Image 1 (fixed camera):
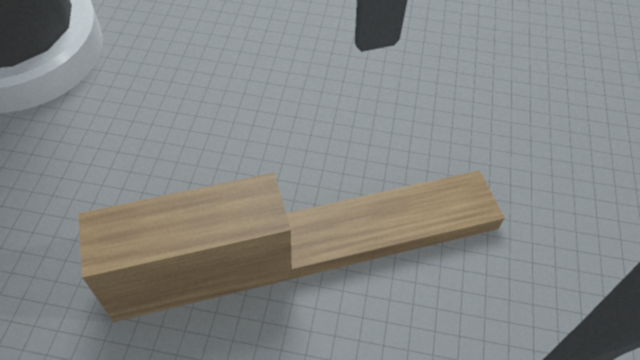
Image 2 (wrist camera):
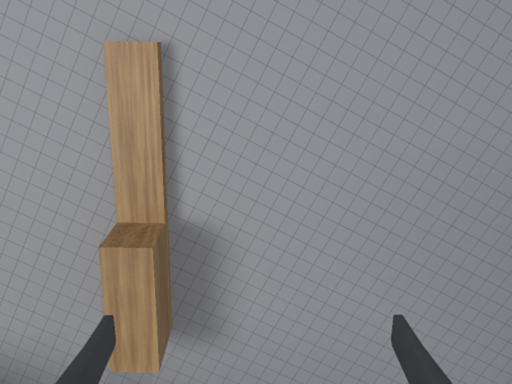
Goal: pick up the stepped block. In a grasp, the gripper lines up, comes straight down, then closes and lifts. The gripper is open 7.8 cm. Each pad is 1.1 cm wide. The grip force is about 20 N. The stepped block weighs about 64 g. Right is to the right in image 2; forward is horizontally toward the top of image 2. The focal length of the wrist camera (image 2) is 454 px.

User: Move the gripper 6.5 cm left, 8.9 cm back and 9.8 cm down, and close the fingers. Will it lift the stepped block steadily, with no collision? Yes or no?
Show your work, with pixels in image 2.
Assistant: Open fingertips: (63, 360) and (206, 359)
Their height above the table: 3.7 cm
Way in: clear.
The fingers overlap it by 0.5 cm from their tips.
Width at the pads: 2.6 cm
Once gripped, the pads press on it head-on.
Weight: about 64 g
Center of mass: (139, 257), 5.3 cm horizontally from the middle of where it's gripped
The pads can hold that.
Answer: Yes

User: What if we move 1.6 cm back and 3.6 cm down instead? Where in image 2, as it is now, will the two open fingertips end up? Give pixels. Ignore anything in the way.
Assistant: (147, 306) and (359, 305)

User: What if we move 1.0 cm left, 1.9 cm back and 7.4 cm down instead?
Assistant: (143, 266) and (317, 266)

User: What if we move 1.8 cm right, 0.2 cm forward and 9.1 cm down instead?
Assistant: (208, 209) and (374, 209)

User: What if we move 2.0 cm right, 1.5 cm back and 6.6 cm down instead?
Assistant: (210, 267) and (392, 266)

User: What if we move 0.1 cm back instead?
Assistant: (115, 331) and (391, 331)

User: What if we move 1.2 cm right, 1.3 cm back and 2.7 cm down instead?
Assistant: (176, 313) and (401, 313)

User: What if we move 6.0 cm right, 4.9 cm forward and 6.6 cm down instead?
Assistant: (308, 116) and (510, 116)
